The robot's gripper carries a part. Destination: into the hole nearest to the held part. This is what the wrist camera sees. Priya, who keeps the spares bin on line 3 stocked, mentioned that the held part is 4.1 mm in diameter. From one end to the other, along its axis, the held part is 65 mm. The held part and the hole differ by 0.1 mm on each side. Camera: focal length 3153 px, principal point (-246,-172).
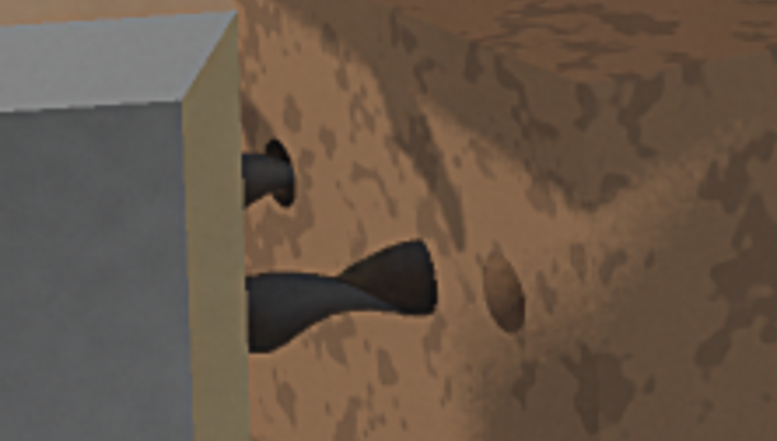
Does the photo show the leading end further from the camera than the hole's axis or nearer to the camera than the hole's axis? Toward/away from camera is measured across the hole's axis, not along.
further
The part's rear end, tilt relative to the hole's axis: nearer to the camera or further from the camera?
nearer
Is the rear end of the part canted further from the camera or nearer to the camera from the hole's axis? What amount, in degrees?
nearer, 11°
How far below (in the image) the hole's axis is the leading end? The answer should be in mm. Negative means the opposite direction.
-1.7
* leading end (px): (425,276)
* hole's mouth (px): (503,294)
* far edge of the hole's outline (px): (484,297)
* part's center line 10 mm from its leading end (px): (272,311)
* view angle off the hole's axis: 62°
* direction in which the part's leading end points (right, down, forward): [0.88, -0.11, 0.46]
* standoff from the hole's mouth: 3.6 mm
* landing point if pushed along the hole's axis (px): (485,264)
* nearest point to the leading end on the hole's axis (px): (443,306)
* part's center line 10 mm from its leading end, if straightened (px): (253,312)
